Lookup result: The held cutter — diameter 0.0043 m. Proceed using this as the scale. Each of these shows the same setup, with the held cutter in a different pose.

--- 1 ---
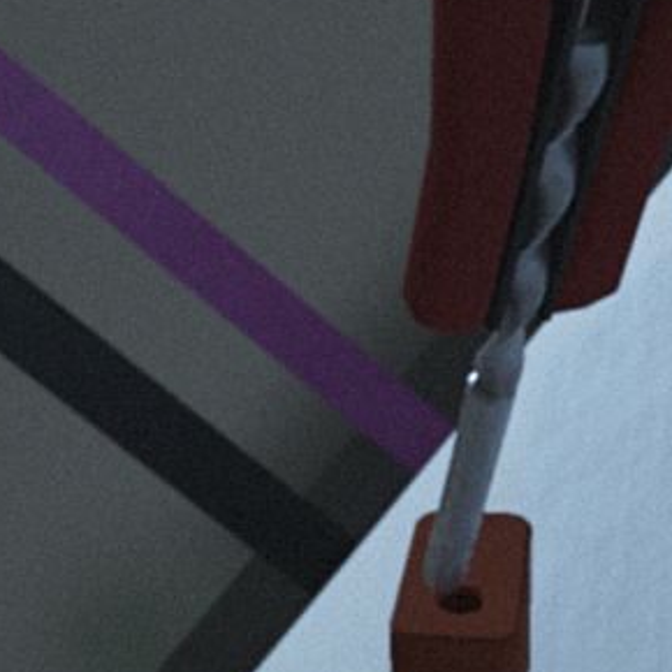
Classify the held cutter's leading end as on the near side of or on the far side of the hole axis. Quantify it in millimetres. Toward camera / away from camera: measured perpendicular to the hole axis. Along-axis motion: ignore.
2.8 mm to the near side
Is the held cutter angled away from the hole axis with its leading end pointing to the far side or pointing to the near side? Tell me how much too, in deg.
25° to the far side
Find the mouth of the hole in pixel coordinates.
[461, 599]

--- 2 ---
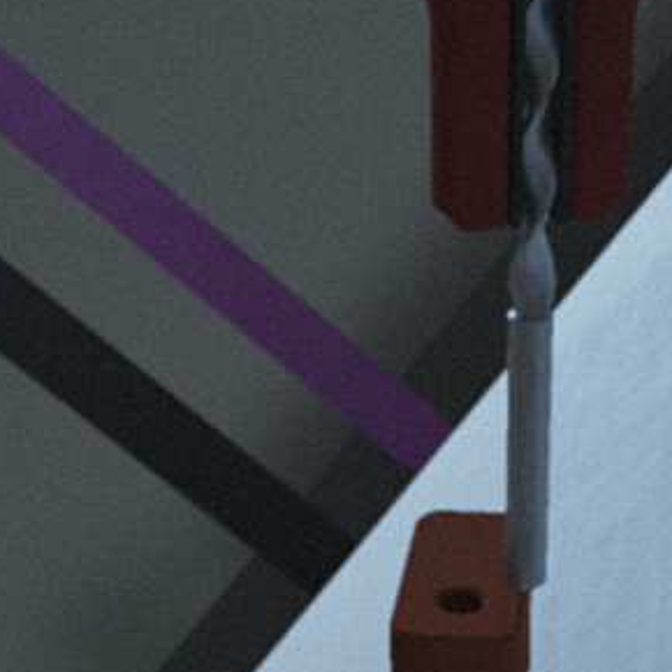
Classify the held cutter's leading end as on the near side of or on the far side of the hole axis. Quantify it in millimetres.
0.5 mm to the near side
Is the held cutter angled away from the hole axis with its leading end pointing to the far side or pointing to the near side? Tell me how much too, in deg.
0°
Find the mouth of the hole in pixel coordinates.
[461, 599]

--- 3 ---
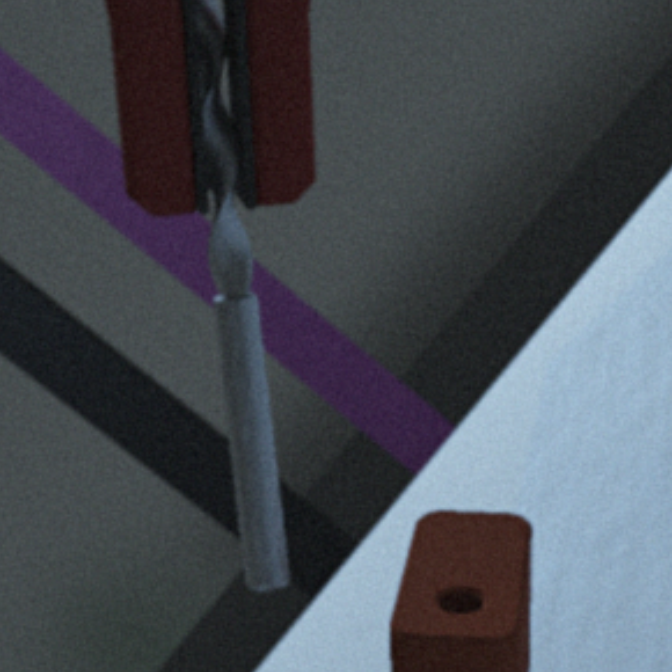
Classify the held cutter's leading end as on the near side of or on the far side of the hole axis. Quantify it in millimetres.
1.2 mm to the near side
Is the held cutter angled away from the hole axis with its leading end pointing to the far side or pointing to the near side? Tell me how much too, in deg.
16° to the near side
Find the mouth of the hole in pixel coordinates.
[461, 599]

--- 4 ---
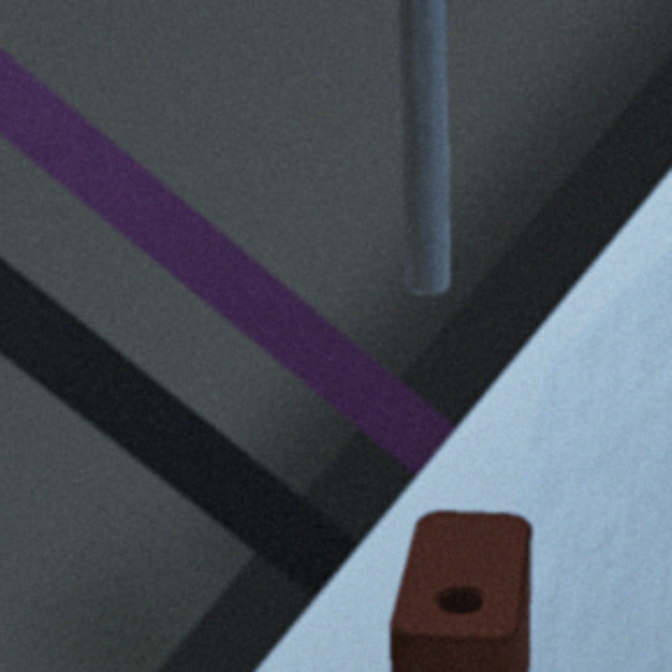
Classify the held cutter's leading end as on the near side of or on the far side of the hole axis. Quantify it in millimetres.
3.4 mm to the far side
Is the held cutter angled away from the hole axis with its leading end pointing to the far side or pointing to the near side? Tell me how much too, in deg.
0°
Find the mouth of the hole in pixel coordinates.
[461, 599]

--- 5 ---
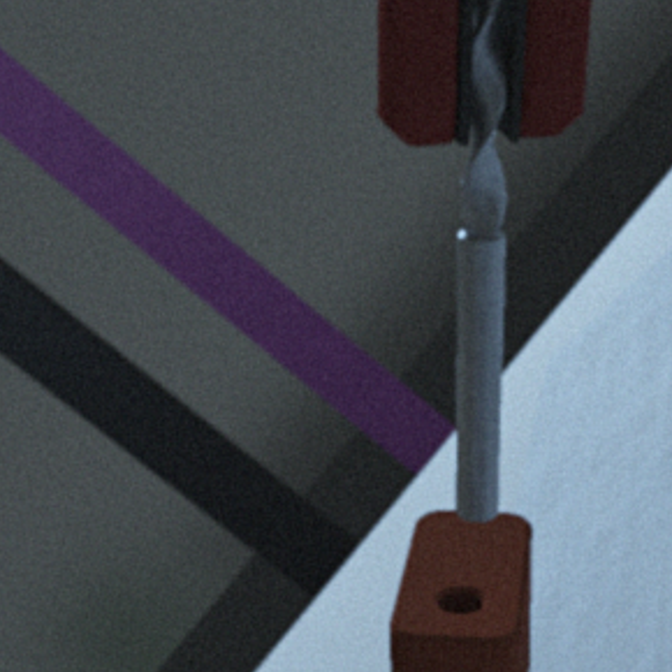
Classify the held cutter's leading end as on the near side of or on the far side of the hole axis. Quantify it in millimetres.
1.8 mm to the near side
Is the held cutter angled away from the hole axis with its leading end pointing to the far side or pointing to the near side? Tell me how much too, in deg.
1° to the far side
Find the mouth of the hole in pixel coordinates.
[461, 599]

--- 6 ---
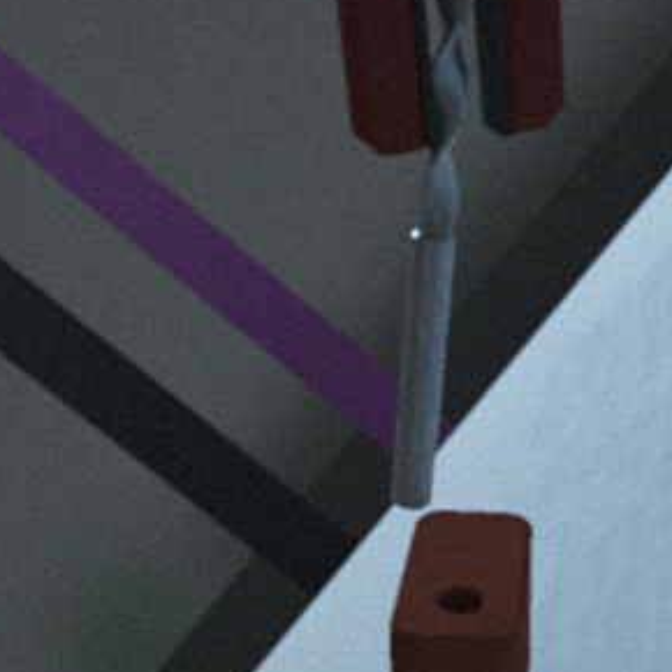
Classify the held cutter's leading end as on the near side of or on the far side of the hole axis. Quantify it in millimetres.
7.0 mm to the far side
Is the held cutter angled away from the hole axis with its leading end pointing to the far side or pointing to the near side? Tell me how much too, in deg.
2° to the near side
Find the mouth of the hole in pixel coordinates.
[461, 599]

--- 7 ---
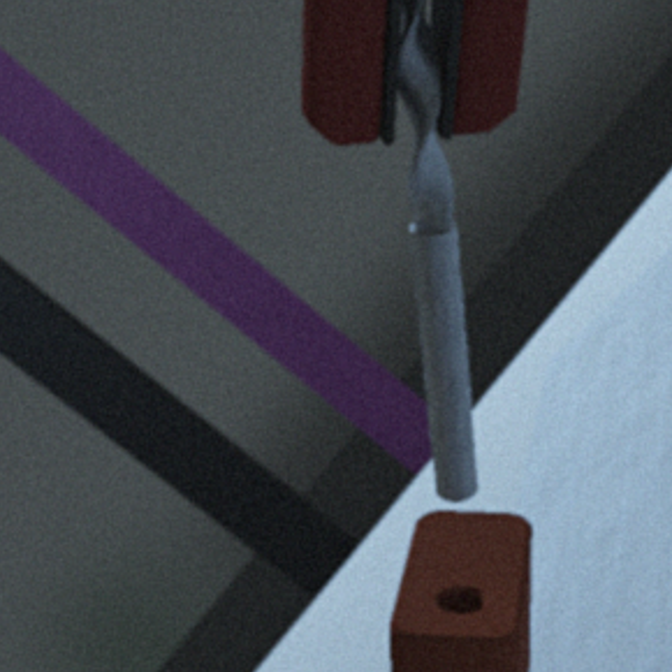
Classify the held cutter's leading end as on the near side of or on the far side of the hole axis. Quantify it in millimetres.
1.0 mm to the far side
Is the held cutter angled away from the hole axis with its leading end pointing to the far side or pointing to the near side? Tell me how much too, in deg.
6° to the far side
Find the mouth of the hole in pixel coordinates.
[461, 599]
